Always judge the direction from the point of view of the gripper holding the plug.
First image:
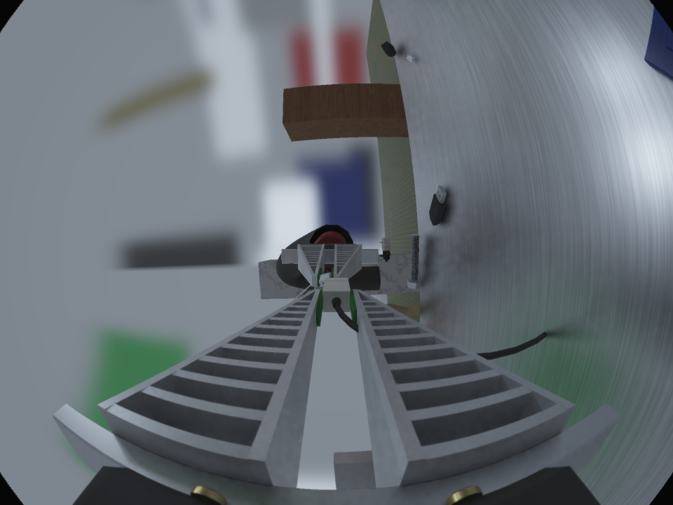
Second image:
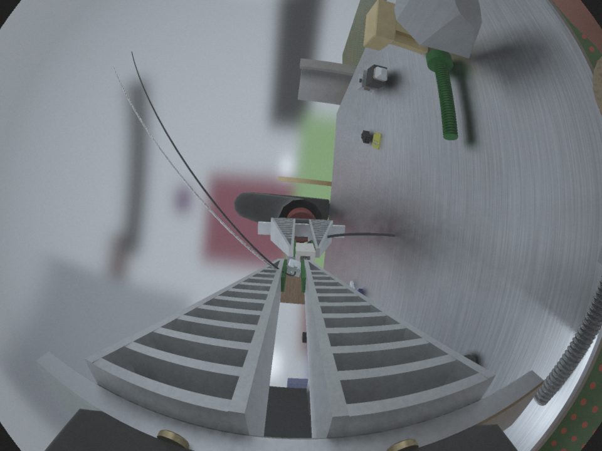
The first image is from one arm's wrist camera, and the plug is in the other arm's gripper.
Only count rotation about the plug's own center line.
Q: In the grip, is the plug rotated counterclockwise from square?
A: No
